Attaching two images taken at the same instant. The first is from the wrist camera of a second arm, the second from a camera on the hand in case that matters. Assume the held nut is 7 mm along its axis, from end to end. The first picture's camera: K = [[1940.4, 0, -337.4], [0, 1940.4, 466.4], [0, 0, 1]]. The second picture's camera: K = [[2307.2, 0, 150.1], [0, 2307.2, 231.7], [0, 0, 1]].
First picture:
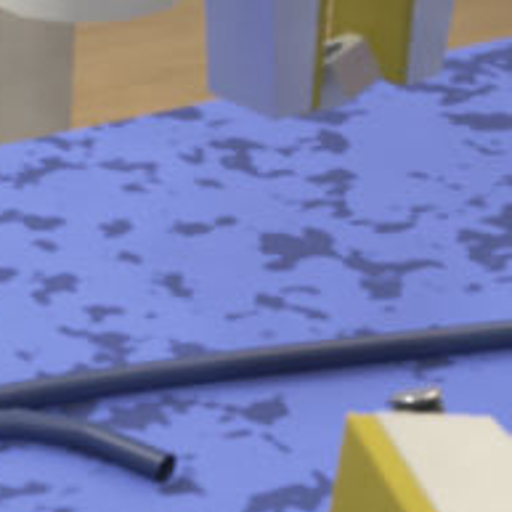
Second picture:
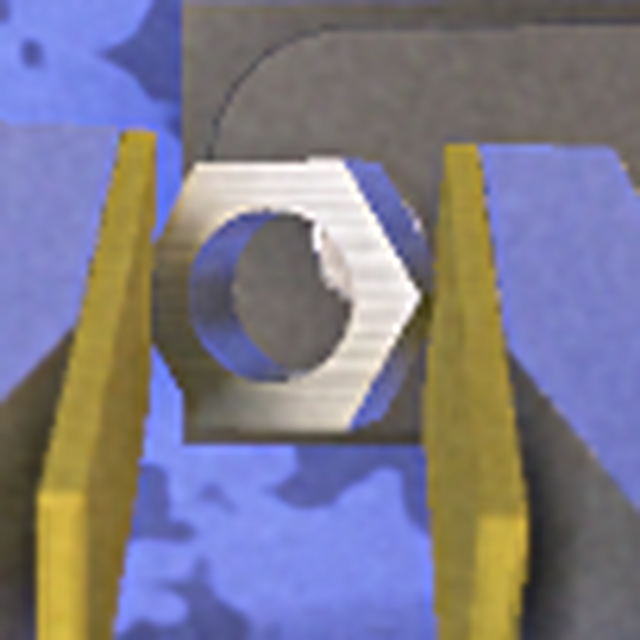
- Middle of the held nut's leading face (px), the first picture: [335, 97]
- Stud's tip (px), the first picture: [415, 392]
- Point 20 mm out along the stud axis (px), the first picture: [392, 264]
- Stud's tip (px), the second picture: [371, 249]
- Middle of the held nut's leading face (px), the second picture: [311, 289]
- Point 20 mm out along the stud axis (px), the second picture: [381, 265]
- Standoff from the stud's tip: 46 mm
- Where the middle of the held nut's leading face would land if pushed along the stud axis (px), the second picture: [308, 244]
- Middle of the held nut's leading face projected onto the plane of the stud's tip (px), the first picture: [391, 400]
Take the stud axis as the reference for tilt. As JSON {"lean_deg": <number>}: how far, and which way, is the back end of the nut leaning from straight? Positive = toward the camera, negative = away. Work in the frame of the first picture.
{"lean_deg": 11}
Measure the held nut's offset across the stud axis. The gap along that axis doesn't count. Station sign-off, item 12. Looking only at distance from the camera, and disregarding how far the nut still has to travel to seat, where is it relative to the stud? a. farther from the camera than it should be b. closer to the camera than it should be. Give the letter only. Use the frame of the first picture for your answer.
b
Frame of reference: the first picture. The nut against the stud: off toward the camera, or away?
toward the camera
